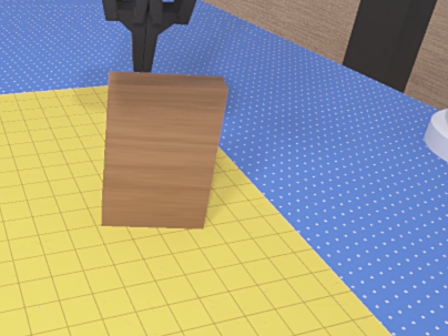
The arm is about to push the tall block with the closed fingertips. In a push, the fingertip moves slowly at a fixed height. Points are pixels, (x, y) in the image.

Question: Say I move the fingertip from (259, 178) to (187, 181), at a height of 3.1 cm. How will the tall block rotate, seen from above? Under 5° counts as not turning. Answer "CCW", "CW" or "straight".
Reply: straight
